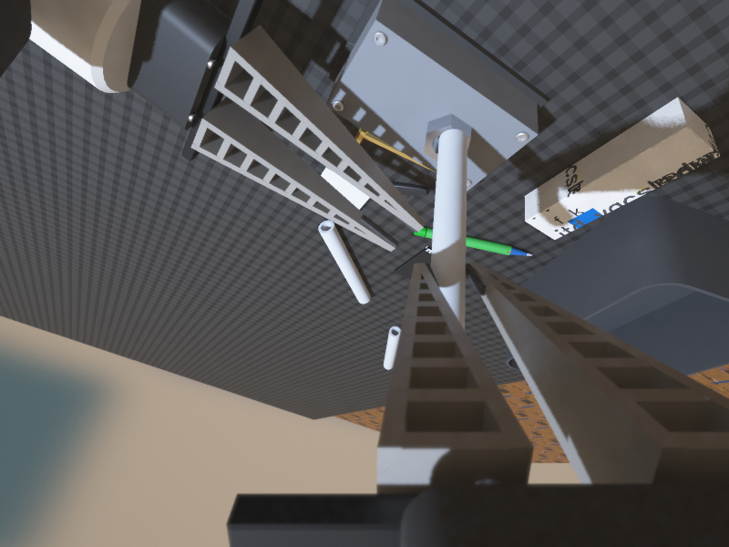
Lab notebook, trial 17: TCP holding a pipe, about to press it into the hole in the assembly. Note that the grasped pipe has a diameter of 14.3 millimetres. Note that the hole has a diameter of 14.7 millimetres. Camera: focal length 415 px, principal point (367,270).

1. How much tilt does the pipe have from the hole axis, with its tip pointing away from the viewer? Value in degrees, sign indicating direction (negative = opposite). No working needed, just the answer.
-1
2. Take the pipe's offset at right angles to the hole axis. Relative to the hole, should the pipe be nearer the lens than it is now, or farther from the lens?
Farther
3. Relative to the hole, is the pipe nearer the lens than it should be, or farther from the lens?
Nearer
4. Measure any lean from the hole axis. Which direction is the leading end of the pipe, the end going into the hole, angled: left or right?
left
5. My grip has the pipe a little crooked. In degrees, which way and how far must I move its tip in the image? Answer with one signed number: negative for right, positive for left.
-3°
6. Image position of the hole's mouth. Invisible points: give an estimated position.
(446,145)
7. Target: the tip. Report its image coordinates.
(453,140)
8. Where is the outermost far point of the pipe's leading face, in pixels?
(451,151)
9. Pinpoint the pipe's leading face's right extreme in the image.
(467,140)
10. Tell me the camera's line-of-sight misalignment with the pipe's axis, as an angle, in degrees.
41
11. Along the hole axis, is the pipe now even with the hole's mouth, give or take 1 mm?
yes
